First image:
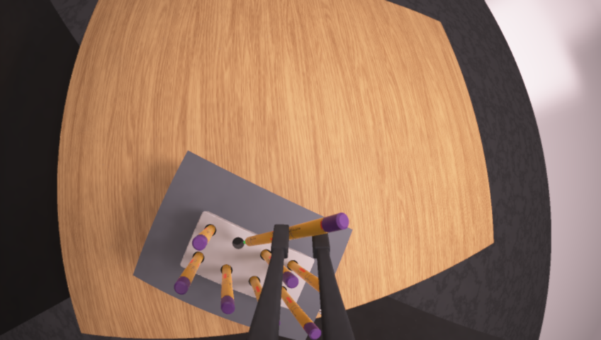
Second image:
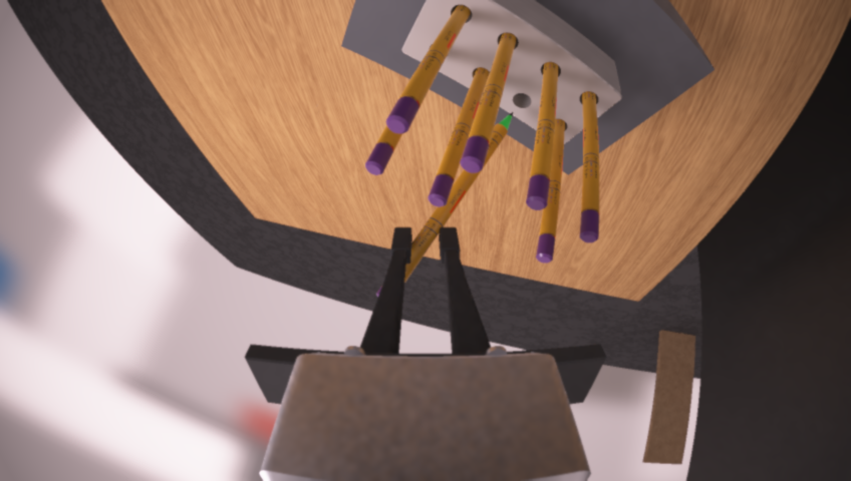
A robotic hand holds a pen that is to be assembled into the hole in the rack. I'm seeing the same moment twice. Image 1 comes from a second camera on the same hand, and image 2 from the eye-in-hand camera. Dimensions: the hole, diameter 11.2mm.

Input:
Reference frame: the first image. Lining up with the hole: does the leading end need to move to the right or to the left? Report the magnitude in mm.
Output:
left, 3.8 mm
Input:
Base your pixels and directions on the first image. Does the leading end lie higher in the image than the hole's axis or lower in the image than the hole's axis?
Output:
higher
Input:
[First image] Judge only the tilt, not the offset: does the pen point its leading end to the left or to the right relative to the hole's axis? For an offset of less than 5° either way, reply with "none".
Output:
left
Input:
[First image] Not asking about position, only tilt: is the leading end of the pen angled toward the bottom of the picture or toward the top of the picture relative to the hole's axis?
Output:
down
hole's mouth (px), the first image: (238, 243)
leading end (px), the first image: (243, 242)
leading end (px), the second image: (512, 112)
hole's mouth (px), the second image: (521, 100)
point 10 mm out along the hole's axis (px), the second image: (520, 110)
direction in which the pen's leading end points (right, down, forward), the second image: [0.55, -0.80, 0.22]
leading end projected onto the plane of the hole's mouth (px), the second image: (515, 101)
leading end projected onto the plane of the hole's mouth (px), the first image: (242, 241)
